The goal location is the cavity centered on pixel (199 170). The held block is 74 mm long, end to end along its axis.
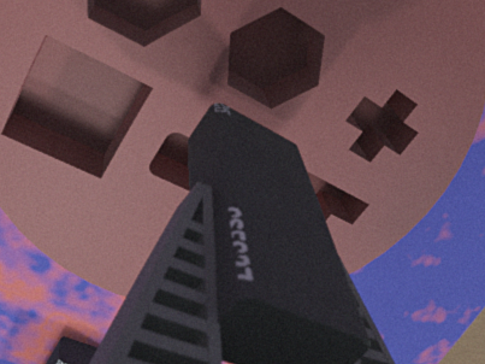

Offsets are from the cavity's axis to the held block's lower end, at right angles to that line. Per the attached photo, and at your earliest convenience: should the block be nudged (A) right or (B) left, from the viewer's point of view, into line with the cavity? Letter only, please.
B
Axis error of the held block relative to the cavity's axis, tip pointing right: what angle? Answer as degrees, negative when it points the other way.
2
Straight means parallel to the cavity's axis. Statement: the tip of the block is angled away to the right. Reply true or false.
true
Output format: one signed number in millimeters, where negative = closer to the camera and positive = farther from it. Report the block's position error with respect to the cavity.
-14.5
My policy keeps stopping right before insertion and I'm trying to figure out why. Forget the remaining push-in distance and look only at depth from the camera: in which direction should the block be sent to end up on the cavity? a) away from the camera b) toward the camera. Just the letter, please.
a
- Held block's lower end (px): [243, 145]
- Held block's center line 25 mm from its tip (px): [254, 195]
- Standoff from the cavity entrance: 15.8 mm
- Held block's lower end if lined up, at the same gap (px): [203, 197]
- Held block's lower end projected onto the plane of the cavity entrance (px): [236, 121]
